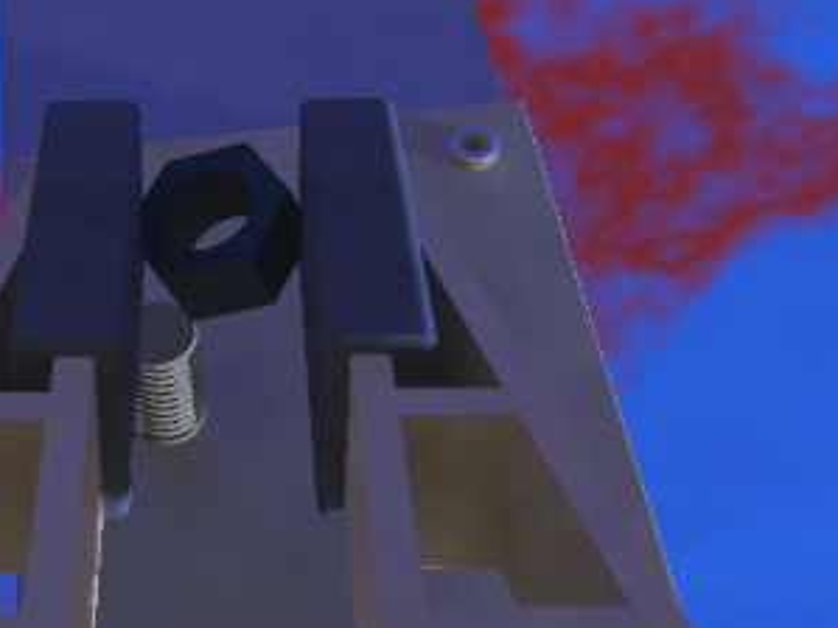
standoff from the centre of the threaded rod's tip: 0.0121 m
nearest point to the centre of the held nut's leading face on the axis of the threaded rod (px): [143, 225]
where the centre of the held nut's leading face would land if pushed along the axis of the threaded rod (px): [241, 362]
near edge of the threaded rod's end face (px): [160, 366]
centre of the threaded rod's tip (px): [157, 332]
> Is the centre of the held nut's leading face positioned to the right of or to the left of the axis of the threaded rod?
right
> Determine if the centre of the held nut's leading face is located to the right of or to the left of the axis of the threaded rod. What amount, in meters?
0.0057 m right
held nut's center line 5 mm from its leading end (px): [206, 210]
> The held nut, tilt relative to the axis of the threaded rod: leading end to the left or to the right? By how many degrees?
17° right
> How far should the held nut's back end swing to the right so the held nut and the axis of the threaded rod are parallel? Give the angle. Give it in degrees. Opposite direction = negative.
17
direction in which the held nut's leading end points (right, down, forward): [0.35, 0.61, 0.71]
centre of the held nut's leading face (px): [233, 255]
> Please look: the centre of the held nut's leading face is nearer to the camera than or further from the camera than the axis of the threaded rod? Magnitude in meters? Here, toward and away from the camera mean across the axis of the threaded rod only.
0.0033 m nearer
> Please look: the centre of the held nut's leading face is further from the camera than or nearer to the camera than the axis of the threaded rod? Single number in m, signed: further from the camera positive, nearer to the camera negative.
-0.0033
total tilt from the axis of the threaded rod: 18°
